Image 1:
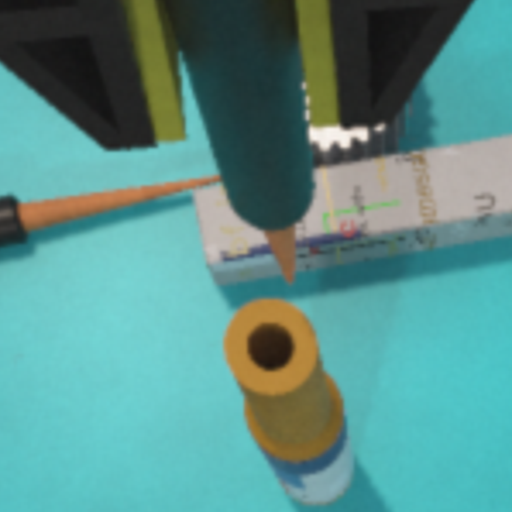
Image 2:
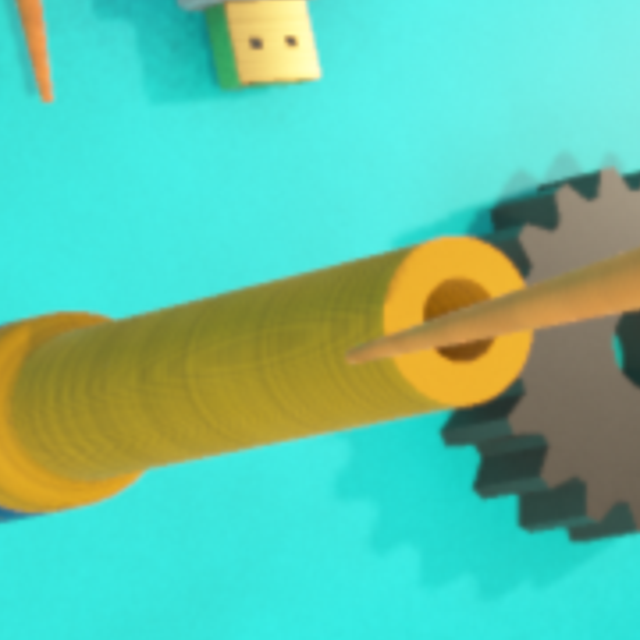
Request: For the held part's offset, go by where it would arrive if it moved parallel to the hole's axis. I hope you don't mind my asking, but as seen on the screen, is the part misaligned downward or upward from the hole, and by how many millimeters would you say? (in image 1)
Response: Upward, 9 mm

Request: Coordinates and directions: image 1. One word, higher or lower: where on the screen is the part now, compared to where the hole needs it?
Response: higher

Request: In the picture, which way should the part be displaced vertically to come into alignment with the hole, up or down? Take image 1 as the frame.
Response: Down

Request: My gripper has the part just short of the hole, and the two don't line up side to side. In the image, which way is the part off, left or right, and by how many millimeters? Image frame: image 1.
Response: Right, 3 mm

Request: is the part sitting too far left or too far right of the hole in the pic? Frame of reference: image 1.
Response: too far right

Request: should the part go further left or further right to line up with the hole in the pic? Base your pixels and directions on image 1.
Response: further left

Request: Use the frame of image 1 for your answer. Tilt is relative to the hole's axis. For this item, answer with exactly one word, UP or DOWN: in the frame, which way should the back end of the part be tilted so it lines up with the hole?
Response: UP

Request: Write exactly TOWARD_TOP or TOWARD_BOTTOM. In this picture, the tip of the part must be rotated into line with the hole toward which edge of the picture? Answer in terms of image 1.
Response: TOWARD_BOTTOM

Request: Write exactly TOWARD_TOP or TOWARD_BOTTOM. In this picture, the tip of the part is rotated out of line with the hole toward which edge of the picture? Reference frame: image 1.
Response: TOWARD_TOP
